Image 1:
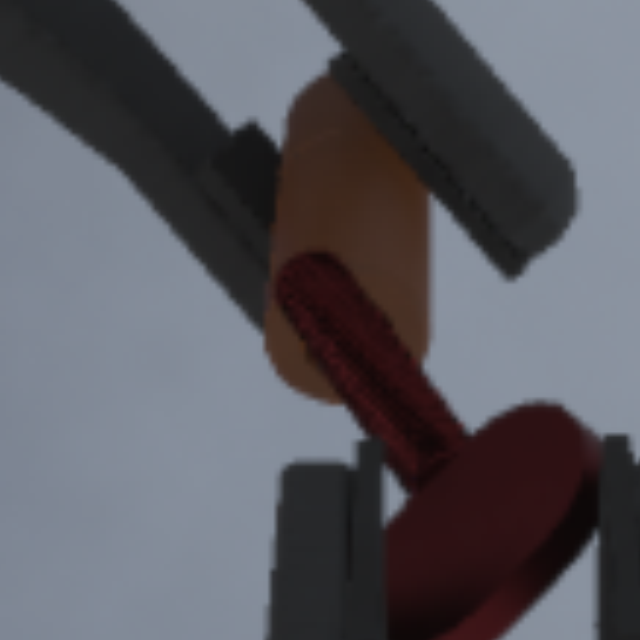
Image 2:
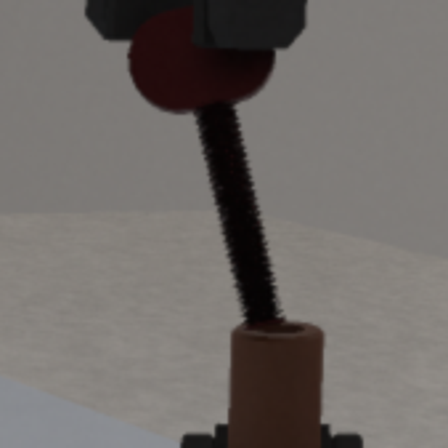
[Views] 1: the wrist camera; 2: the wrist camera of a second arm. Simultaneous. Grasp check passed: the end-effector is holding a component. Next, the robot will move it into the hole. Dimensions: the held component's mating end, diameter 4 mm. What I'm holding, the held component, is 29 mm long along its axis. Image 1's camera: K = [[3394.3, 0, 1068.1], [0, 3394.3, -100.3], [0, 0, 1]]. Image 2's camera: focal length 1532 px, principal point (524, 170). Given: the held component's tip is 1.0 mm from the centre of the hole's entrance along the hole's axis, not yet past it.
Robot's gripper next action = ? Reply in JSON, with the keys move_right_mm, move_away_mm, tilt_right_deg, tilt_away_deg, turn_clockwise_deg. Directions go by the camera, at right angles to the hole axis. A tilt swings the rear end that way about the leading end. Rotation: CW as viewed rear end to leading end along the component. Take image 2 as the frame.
{"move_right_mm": 1.2, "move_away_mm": 4.1, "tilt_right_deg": 15, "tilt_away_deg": -14, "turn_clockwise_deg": 0}
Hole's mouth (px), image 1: (347, 338)
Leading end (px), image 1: (309, 281)
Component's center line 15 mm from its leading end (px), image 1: (413, 429)
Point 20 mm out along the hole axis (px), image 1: (334, 559)
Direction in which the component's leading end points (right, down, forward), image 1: [-0.50, -0.37, 0.78]
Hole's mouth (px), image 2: (278, 328)
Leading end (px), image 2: (265, 326)
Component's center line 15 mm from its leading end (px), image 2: (226, 161)
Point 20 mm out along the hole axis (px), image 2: (286, 107)
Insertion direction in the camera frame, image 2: [-0.05, 0.99, 0.09]
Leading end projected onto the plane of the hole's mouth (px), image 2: (264, 337)
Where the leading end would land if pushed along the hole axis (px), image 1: (310, 272)

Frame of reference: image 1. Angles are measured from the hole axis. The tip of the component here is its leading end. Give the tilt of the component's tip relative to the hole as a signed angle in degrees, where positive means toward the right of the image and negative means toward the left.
-21°

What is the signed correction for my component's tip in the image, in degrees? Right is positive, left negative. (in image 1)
21°

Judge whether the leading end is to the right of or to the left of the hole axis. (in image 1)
Left

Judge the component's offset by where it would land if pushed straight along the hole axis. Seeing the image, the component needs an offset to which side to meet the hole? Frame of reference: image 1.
The right
